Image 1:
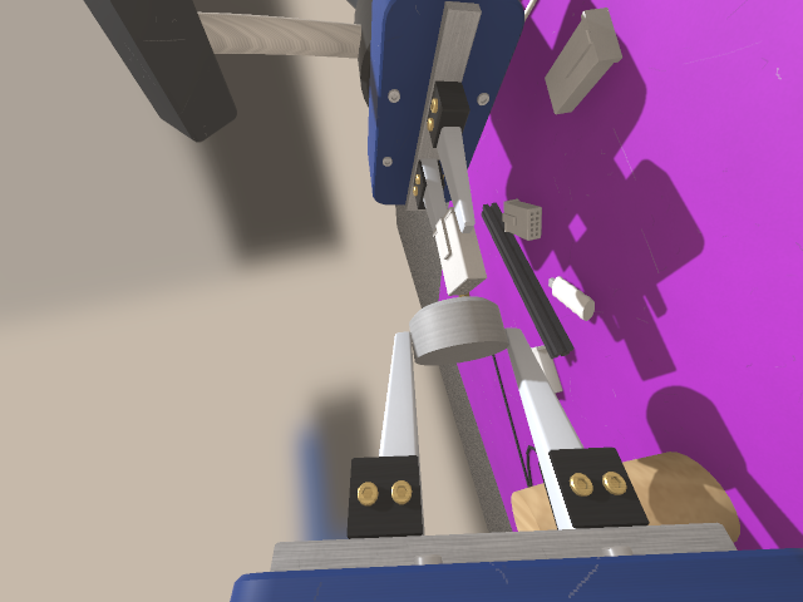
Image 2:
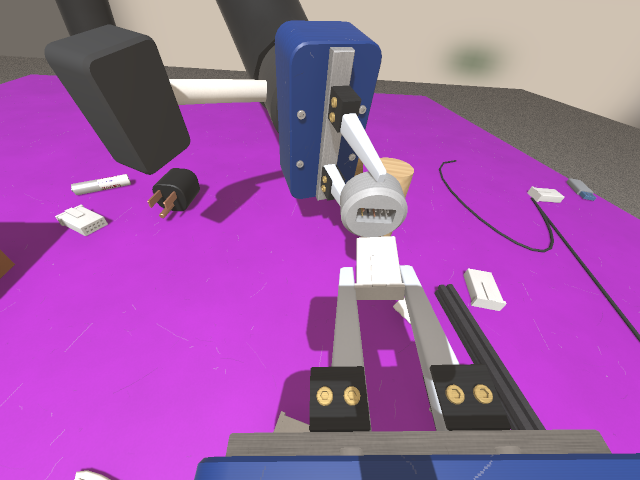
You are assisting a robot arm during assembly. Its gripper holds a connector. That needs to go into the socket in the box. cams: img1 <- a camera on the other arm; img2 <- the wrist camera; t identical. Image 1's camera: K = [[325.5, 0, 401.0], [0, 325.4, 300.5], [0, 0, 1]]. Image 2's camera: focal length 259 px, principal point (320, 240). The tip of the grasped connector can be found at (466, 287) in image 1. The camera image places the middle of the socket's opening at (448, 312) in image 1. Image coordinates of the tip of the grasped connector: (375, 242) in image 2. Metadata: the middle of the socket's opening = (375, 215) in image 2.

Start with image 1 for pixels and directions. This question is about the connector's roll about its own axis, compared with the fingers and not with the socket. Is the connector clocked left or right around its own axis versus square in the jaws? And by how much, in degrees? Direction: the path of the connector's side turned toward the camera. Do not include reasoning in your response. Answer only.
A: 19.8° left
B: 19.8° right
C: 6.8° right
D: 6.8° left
C
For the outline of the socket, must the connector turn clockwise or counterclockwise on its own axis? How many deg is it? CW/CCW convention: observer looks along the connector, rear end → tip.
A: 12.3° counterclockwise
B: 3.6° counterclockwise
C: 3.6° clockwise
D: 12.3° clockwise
D
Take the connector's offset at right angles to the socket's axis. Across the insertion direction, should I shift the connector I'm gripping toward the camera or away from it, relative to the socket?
I should shift it toward the camera.
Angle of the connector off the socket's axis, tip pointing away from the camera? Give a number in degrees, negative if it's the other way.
5.0
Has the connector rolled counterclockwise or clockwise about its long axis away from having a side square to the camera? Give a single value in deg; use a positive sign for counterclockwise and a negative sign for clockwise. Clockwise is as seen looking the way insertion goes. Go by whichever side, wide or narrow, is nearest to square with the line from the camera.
29.8
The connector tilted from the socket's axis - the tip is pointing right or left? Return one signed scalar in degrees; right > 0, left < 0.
0.4
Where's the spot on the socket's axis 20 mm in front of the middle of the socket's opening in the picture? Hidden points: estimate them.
(438, 264)
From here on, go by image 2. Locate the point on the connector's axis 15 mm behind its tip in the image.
(377, 266)
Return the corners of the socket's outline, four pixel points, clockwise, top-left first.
(358, 207), (396, 209), (392, 223), (355, 221)
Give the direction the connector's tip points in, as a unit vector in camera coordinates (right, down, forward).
[0.10, -0.70, 0.71]
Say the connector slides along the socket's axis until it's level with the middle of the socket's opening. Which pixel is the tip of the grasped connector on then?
(373, 229)
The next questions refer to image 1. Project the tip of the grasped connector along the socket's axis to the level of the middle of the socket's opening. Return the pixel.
(472, 310)
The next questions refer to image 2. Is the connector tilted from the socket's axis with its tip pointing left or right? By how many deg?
3.9° right
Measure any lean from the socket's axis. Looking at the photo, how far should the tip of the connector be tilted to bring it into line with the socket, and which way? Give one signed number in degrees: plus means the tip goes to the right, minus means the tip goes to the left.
-3.9°
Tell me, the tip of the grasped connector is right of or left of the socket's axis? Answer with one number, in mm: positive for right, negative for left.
-2.1
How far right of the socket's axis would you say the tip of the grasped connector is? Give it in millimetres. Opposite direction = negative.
-2.1
